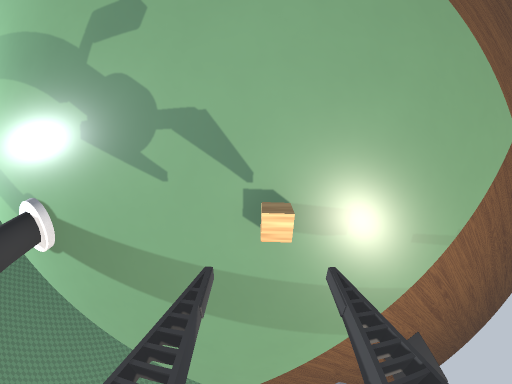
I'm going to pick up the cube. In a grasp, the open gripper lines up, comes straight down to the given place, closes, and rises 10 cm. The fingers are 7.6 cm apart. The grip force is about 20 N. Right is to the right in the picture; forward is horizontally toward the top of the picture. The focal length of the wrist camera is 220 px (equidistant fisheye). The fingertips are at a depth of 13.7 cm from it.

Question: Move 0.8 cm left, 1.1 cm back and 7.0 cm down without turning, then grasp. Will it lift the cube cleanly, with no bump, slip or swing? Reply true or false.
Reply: false

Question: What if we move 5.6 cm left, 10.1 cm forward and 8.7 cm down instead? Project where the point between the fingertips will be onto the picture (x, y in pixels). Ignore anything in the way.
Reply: [207, 117]

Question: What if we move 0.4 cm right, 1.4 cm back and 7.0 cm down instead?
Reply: [271, 241]

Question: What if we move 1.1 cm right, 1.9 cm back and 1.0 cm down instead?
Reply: [284, 284]

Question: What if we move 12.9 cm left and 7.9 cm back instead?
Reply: [132, 325]

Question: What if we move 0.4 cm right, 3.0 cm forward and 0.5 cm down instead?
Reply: [279, 231]

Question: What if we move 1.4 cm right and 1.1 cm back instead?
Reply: [291, 286]

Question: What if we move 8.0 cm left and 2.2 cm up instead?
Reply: [144, 287]
